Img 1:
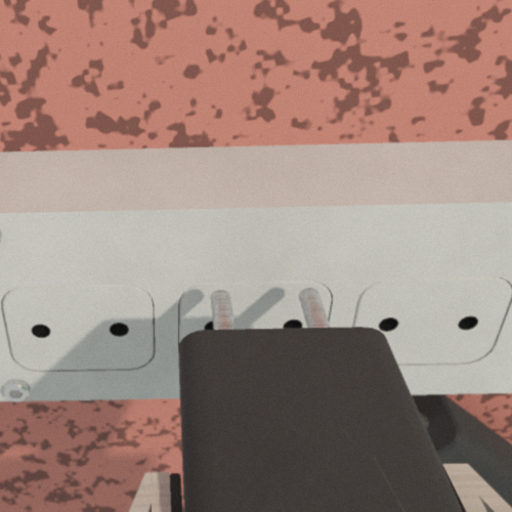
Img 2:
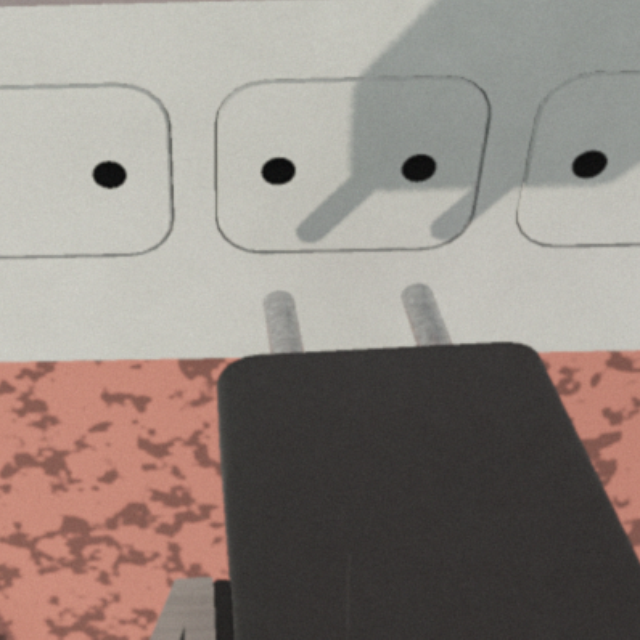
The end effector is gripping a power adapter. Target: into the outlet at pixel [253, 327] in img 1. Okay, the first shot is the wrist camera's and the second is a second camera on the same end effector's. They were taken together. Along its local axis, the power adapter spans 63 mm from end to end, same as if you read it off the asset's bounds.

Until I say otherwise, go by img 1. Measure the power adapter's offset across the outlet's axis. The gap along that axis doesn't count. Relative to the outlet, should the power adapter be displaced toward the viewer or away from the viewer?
Away from the viewer
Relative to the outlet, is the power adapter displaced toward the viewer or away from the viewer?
Toward the viewer
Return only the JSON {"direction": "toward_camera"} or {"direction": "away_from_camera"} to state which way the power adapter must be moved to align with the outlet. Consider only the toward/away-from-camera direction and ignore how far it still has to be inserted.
{"direction": "away_from_camera"}
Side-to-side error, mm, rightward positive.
4 mm
